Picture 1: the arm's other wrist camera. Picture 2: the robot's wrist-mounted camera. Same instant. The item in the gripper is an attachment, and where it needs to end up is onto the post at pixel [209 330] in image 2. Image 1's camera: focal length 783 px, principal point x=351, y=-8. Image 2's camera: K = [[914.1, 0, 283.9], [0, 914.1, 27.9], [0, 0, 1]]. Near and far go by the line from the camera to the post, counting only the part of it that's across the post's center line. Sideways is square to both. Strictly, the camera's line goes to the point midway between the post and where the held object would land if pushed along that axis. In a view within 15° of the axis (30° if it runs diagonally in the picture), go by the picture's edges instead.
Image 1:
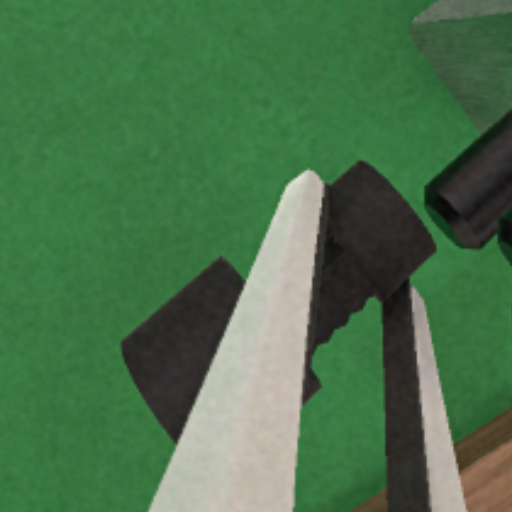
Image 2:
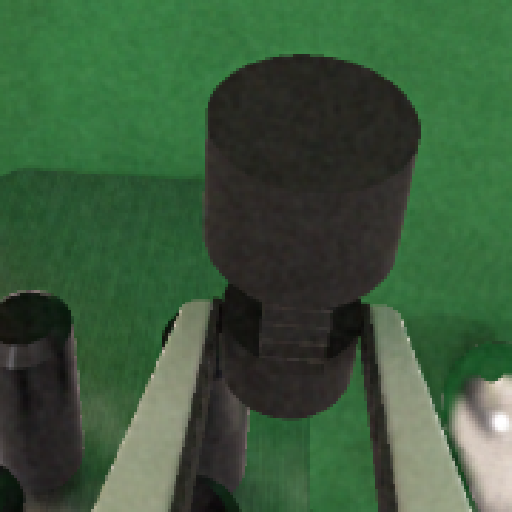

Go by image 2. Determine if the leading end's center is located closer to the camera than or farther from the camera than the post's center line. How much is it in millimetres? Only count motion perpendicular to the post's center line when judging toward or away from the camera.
Closer, 7 mm
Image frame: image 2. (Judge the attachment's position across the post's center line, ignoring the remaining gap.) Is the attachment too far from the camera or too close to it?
Too close to the camera, by 7 mm.
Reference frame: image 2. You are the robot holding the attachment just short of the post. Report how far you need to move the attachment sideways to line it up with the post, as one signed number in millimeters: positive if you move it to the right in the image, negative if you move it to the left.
-11 mm
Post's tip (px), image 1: x=443, y=226
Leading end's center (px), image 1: x=397, y=204
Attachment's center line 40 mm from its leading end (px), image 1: x=177, y=404
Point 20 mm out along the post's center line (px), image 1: x=348, y=314
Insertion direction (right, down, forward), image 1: [0.76, -0.60, 0.27]
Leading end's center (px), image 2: x=286, y=359
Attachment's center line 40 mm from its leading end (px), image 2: x=313, y=122
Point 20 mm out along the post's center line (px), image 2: x=212, y=230
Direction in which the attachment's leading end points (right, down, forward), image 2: [-0.07, 0.83, 0.56]
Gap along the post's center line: 5 mm
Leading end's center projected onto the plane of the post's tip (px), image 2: x=283, y=383
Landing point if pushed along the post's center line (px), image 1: x=422, y=182
